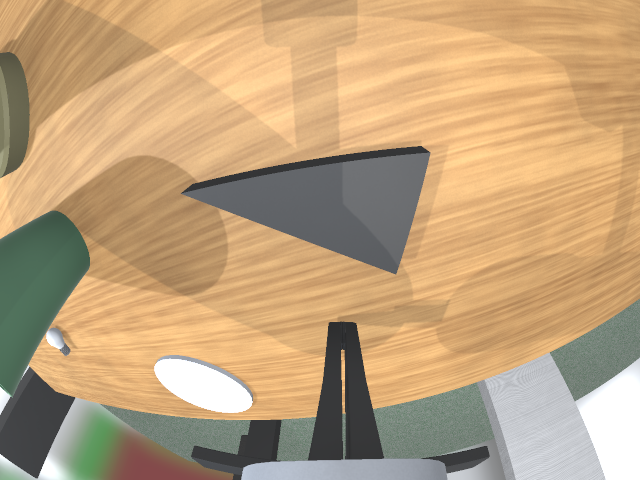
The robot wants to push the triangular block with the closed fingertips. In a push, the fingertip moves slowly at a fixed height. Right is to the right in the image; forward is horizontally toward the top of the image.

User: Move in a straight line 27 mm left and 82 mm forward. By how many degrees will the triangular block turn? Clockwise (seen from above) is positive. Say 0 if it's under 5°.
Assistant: 27

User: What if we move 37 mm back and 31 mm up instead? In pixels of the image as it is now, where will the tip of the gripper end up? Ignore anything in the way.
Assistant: [339, 401]
